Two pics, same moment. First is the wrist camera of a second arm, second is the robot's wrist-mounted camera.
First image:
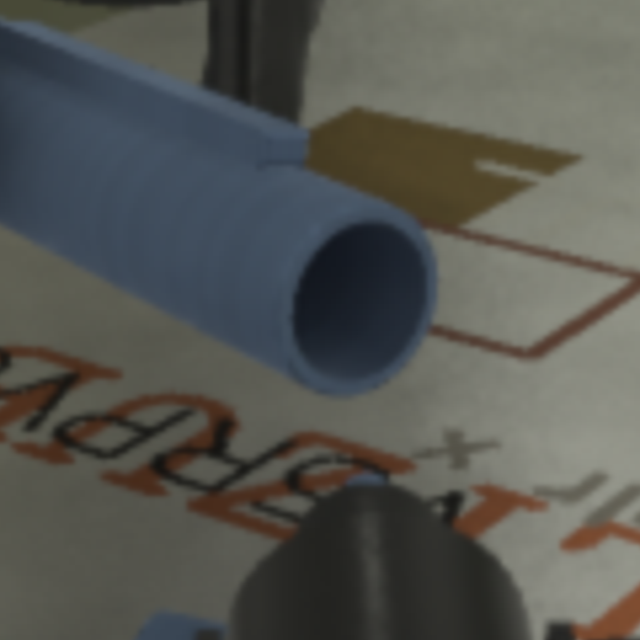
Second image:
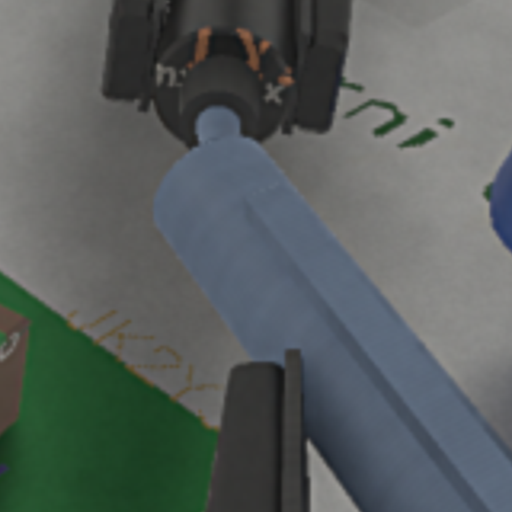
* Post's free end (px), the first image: (366, 494)
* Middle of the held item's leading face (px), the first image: (360, 301)
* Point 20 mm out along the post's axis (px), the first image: (352, 320)
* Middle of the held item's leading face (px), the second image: (210, 187)
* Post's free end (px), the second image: (215, 150)
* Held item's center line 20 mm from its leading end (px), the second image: (318, 329)
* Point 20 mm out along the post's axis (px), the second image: (204, 252)
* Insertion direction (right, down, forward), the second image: [-0.01, -0.35, 0.94]
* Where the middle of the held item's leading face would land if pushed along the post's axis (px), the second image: (218, 115)
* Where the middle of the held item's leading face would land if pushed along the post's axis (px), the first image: (372, 432)
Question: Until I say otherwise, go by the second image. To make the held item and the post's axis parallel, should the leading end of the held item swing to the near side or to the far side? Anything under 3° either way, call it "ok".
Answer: Far side
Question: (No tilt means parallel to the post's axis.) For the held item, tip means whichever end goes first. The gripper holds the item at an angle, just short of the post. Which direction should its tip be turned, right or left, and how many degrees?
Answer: Right, 32 degrees
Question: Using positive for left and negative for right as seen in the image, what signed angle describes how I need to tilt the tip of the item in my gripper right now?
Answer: -32°
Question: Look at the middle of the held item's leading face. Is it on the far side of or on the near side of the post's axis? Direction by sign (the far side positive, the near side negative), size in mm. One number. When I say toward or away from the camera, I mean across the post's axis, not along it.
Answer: -4
